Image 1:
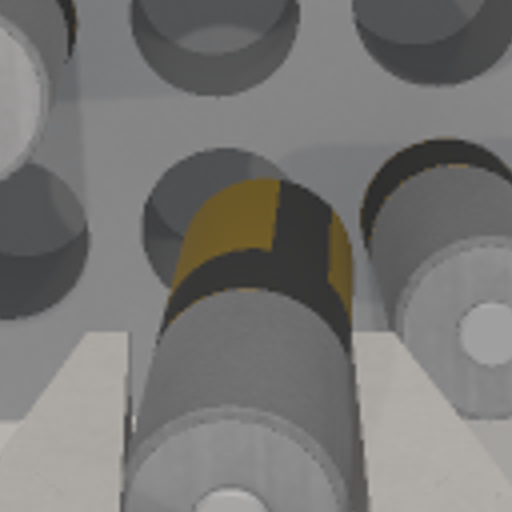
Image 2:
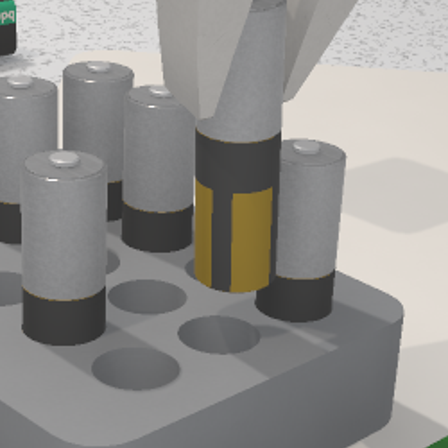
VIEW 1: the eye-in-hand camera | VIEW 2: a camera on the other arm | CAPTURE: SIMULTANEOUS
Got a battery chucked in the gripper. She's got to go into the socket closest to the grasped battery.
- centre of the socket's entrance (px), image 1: [224, 229]
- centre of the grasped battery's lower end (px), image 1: [267, 259]
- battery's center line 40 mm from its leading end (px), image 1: [241, 454]
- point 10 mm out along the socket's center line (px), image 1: [226, 262]
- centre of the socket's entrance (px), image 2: [219, 334]
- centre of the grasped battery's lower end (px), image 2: [235, 274]
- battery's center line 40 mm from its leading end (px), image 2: [240, 57]
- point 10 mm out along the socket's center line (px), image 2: [222, 283]
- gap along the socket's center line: 10.8 mm
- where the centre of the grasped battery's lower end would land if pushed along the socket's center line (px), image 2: [231, 328]
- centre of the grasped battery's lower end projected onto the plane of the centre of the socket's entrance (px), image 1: [263, 224]

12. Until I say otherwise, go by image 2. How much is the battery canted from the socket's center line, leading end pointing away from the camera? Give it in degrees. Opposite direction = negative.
+4

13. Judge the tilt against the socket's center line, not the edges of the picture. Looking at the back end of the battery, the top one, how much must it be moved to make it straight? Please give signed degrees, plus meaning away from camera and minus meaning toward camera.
+4°

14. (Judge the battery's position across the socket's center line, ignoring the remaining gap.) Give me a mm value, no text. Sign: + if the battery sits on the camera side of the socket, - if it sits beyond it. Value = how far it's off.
-2.6

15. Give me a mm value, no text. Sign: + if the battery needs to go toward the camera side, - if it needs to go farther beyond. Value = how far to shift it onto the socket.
2.6

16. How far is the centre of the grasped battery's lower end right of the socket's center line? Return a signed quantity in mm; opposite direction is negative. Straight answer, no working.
+2.2

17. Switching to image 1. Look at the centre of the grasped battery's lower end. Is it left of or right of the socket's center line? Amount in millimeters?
right, 3.4 mm

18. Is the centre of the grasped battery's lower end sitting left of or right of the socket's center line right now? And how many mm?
right, 3.4 mm

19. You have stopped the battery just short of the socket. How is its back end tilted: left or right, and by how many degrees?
Left, 4°

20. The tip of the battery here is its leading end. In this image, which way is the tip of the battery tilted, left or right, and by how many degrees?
Right, 4 degrees
